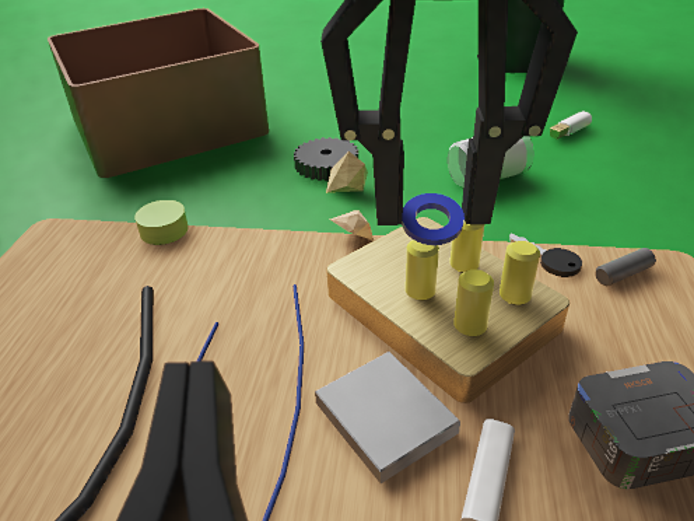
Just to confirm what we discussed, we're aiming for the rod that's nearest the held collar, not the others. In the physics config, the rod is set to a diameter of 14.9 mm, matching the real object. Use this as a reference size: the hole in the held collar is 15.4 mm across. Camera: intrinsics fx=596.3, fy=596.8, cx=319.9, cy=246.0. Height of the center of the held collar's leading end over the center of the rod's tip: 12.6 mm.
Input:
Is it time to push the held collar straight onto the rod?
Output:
No. Swing the held collar's tail end 2.2° left and 15.3° away from the camera, pivoting on its leading end. Shift the held collar 3.4 mm left. Then push it straight on.

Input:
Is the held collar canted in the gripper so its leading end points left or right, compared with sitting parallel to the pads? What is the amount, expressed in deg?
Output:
Hard to tell from this view: probably between 6.0° left and 29.0° right. I'd look again from closer, or from another side.
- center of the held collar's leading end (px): [431, 221]
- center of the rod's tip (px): [423, 244]
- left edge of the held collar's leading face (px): [401, 219]
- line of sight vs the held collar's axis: 40.6°
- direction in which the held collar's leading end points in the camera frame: [0.06, 0.61, 0.79]
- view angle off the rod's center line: 53.6°
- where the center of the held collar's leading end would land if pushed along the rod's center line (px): [430, 244]
